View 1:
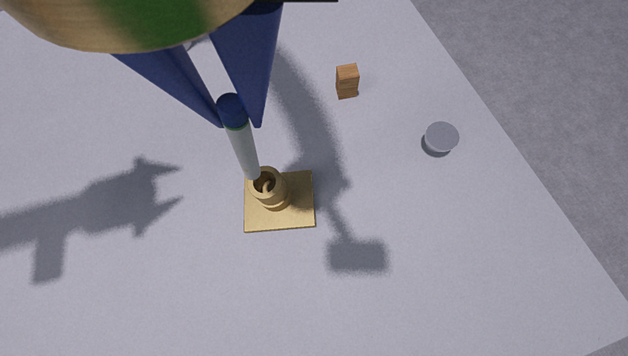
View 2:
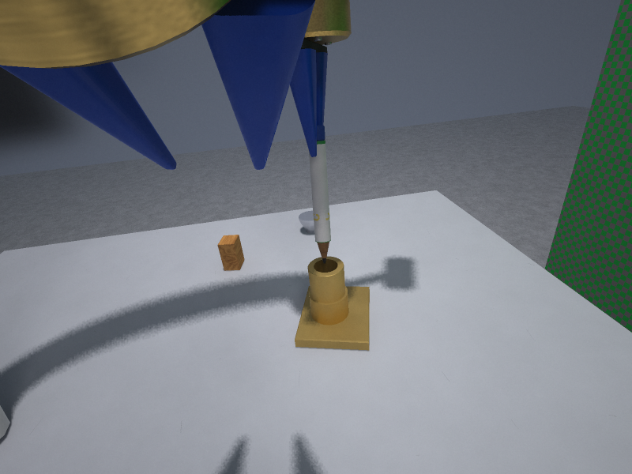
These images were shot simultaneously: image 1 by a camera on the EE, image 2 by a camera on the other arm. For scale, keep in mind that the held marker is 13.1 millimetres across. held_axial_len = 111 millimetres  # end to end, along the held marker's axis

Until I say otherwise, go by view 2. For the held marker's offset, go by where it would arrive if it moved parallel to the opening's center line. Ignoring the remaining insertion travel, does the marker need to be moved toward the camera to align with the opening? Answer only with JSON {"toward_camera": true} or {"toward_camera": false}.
{"toward_camera": false}
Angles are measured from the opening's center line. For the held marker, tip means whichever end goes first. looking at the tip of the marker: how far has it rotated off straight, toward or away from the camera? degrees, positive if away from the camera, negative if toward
-10°
